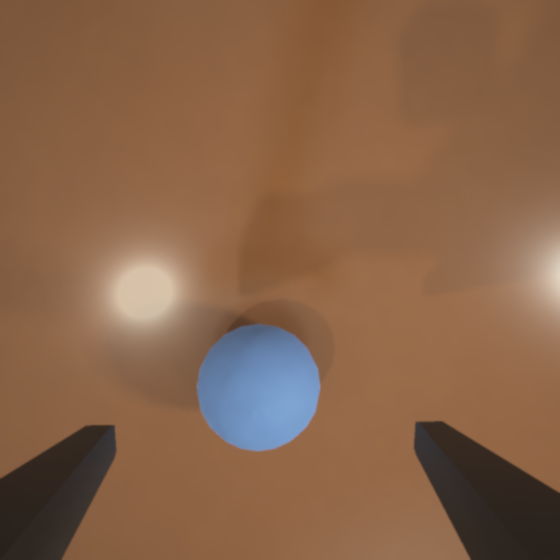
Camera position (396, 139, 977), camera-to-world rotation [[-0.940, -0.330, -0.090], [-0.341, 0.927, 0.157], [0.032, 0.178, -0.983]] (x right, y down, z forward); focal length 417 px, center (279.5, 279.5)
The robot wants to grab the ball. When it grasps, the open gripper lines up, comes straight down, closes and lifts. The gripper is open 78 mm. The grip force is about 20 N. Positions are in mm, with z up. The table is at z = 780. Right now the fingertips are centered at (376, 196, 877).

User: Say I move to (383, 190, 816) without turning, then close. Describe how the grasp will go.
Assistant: A finger catches its edge, and pushes it aside.

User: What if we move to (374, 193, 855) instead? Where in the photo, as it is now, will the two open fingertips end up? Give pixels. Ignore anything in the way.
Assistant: (148, 392) and (398, 390)

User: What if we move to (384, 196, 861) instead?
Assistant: (106, 399) and (369, 396)

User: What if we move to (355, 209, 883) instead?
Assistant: (172, 521) and (474, 515)

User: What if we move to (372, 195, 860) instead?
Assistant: (149, 409) and (408, 406)

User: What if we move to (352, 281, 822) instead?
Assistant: (160, 557) and (343, 554)

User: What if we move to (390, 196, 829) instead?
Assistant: (125, 354) and (335, 353)
